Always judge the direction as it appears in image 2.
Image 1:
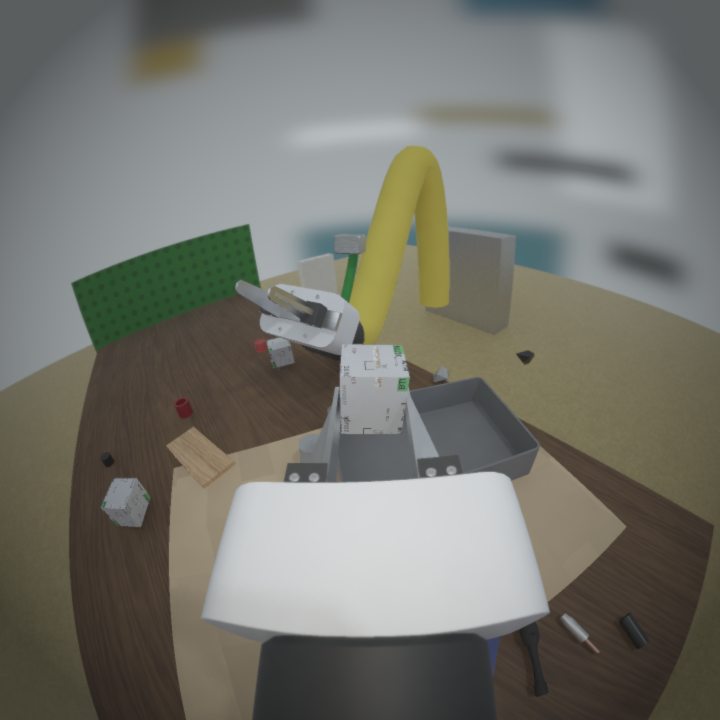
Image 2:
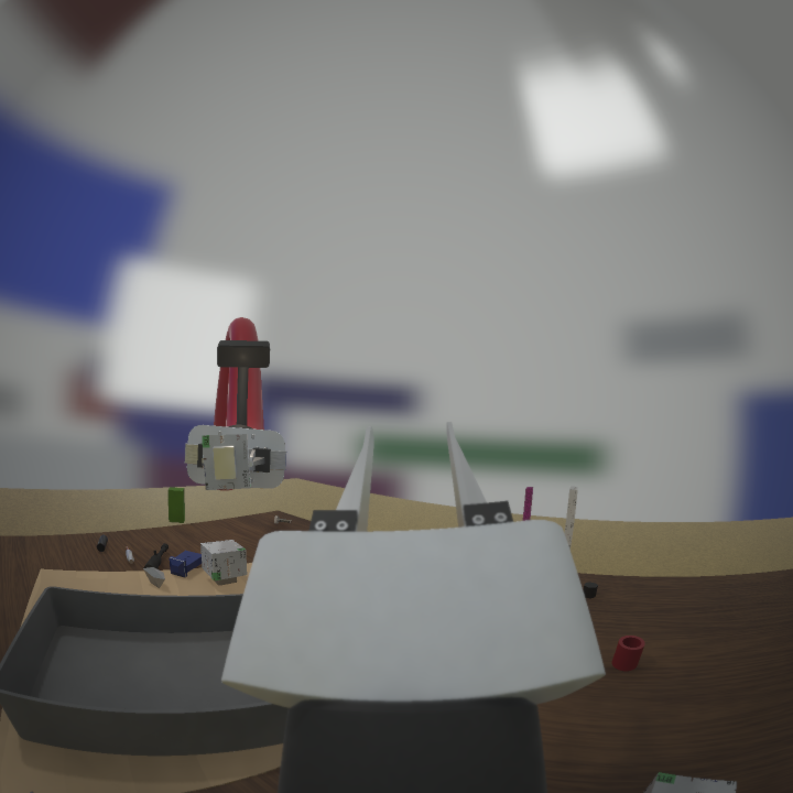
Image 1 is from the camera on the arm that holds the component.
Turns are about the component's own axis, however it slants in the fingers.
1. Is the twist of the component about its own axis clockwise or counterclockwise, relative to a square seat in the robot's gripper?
Counterclockwise

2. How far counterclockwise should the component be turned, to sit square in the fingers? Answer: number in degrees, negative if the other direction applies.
-6
